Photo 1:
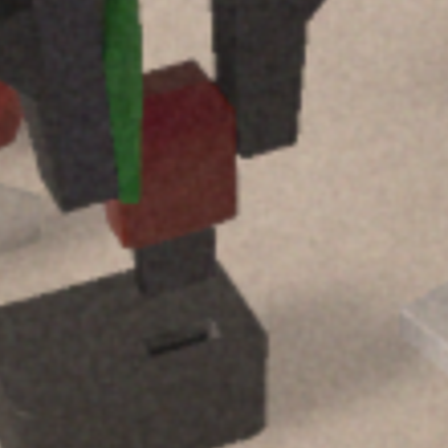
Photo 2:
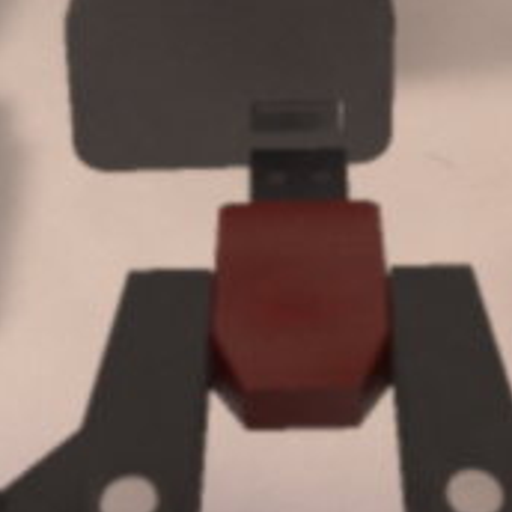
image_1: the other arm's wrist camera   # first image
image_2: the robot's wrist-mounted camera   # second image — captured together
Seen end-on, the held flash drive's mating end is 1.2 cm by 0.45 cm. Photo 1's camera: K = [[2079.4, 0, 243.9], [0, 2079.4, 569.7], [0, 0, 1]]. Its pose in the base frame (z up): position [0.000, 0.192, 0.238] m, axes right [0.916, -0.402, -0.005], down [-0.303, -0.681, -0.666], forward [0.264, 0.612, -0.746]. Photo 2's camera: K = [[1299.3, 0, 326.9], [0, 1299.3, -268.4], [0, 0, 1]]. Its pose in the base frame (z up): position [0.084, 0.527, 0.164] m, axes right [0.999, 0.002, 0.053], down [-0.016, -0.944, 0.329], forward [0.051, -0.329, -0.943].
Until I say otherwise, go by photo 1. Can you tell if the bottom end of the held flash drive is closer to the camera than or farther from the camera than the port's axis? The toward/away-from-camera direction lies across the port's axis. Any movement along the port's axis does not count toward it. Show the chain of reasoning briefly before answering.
Photo 1: tip at (176, 280), port at (180, 337)
Photo 2: tip at (298, 162), port at (295, 117)
Let g be the gap along the axis, d the offset away from photo 1's camera, and s the offset to the right in photo 1
s ≈ -0.4 mm
In photo 1 it looks 8.8 mm out along the axis: 0.75 g + 0.67 d = 8.8
In photo 2 it looks 5.4 mm out along the axis: 0.58 g - 0.75 d + 0.32 s = 5.4
Solving: g = 10.8 mm, d = 1.0 mm
So: Farther
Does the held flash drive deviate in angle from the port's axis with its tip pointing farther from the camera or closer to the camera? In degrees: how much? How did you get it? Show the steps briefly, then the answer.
If it were straight, the held flash drive would be seen about 50° from end-on
It's seen about 49° from end-on
Its rear end leans 50 - 49 = 1° closer to the camera, so its tip points farther from the camera
So: Farther, 1°
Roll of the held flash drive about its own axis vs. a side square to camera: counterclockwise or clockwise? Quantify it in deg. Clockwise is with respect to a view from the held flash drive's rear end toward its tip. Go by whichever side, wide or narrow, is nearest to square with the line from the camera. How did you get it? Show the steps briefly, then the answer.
Across its tip, its midline runs from (139, 291) to (211, 269)
Square to the camera, that would run from (137, 282) to (214, 277)
So it's rolled about 20° counterclockwise
So: Counterclockwise, 20°
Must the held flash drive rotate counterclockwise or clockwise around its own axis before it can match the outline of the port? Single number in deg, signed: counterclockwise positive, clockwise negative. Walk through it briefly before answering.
Across its tip, its midline runs from (139, 291) to (211, 269)
Matched to the port, that would run from (139, 291) to (211, 269)
So it's rolled about 0°
So: 0
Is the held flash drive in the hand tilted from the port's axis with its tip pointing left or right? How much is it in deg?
Right, 1°
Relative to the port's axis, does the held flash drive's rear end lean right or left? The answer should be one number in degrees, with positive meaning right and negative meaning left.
-1
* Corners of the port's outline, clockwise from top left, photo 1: (139, 338), (210, 317), (222, 336), (150, 357)
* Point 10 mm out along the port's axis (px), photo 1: (178, 288)
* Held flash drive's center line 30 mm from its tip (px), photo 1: (166, 121)
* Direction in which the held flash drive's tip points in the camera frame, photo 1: [0.02, 0.65, 0.76]
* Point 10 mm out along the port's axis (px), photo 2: (298, 165)
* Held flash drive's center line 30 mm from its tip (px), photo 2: (301, 351)
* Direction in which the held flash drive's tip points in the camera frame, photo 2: [-0.03, -0.34, 0.94]
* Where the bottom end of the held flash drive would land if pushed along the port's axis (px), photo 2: (295, 109)
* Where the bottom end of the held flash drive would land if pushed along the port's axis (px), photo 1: (178, 333)
